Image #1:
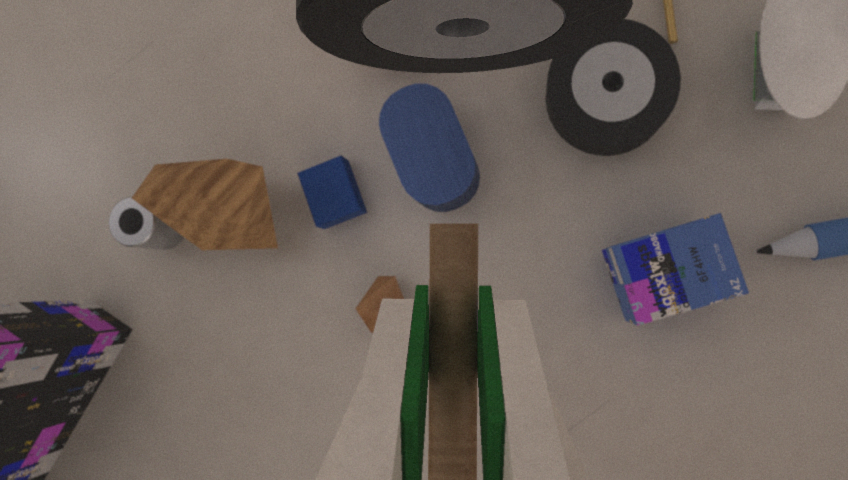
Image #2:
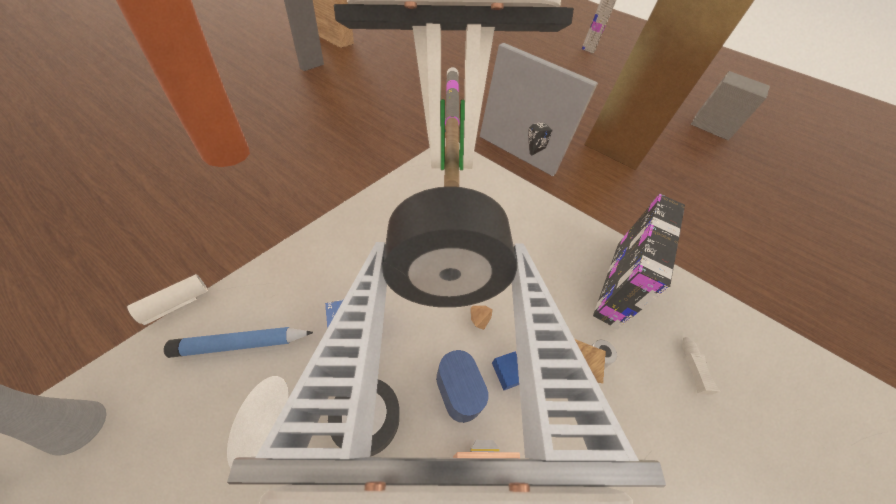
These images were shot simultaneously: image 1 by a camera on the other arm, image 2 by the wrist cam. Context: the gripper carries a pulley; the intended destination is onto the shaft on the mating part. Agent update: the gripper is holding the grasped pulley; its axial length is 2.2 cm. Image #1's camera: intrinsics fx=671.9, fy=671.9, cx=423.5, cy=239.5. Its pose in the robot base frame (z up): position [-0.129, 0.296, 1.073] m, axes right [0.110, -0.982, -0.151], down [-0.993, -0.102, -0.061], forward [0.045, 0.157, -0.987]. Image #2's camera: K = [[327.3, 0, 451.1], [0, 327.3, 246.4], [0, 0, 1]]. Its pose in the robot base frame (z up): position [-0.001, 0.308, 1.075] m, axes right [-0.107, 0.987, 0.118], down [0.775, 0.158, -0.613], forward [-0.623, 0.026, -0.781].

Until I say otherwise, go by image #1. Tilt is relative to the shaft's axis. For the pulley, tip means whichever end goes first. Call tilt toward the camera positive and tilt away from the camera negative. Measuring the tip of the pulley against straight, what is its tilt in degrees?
+3°
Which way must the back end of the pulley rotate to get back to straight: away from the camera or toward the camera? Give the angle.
Toward the camera, 3°
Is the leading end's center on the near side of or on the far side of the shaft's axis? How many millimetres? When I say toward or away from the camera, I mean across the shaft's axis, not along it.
far side, 0.6 mm
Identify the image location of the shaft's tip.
(454, 223)
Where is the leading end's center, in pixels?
(462, 28)
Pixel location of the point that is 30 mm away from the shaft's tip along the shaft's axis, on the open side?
(455, 28)
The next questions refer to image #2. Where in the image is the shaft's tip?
(451, 186)
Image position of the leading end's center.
(448, 231)
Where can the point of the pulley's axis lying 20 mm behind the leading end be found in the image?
(450, 270)
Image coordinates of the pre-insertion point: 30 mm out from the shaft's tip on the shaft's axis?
(451, 230)
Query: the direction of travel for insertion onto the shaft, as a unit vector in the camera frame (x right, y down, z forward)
[0.01, -0.74, 0.68]
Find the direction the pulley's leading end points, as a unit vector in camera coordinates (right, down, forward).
[-0.03, -0.77, 0.64]
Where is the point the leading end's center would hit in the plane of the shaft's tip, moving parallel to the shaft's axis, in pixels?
(449, 187)
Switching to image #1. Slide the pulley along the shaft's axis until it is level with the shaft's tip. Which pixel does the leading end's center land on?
(461, 223)
